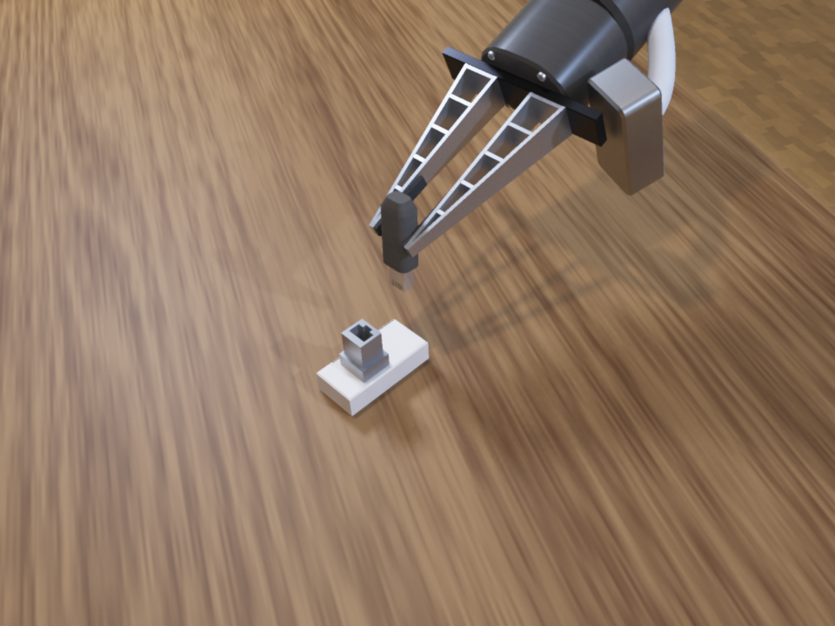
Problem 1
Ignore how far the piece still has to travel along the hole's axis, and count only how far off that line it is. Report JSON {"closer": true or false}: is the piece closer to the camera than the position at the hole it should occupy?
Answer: {"closer": false}
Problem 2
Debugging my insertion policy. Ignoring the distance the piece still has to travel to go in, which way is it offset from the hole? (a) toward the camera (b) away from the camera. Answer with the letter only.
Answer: b
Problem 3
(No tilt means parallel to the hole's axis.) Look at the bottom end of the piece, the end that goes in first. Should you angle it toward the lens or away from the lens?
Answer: away
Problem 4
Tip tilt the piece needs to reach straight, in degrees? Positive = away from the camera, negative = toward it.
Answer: +4°
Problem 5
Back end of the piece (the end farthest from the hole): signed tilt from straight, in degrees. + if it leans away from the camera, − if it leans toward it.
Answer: 4°
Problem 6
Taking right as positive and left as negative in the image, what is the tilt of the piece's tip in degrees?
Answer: -2°
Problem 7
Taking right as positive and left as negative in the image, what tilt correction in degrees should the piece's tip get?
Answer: 2°
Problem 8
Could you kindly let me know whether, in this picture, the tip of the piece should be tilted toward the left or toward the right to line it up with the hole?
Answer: The tip should be tilted toward the right.
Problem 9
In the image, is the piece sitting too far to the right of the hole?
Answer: Yes
